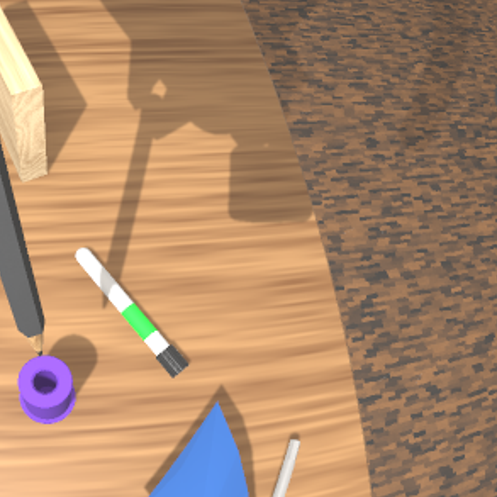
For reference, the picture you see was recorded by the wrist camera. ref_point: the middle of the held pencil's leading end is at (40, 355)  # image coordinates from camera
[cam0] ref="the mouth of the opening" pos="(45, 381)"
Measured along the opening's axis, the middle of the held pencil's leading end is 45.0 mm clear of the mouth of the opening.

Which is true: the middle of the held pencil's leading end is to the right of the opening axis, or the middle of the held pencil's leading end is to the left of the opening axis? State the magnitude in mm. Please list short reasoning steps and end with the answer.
Bottom at (40, 355), opening at (45, 381)
Gap along the axis ≈ 45.0 mm
Pushed straight in, it lands at (44, 381)
Its miss has a component of 0.6 px to the left
Scale that way ≈ 2.48 px/mm
Offset = 0.6 / 2.48 = 0.2 mm
Answer: Left, 0.2 mm
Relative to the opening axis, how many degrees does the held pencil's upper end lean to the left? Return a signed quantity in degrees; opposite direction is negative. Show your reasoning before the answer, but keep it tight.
Bottom at (40, 355)
50 mm back along its center line: (13, 264)
If it were straight, that would be at (33, 307)
The difference has a component of 20.3 px to the left
At about 3.94 px/mm, that's 20.3 / 3.94 = 5.2 mm
Its upper end leans asin(5.2 / 50) = 6° that way, so its bottom points to the right
Answer: 6
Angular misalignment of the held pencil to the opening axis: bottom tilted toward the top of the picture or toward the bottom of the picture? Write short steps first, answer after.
Bottom at (40, 355)
50 mm back along its center line: (13, 264)
If it were straight, that would be at (33, 307)
The difference has a component of 46.2 px toward the top of the picture
At about 3.66 px/mm, that's 46.2 / 3.66 = 12.6 mm
Its upper end leans asin(12.6 / 50) = 15° that way, so its bottom points toward the bottom of the picture
Answer: Down
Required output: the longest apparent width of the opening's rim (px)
24 px
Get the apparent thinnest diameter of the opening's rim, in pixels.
23 px
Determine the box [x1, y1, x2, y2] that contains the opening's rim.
[33, 369, 57, 392]
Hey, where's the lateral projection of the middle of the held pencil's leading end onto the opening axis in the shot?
(41, 355)
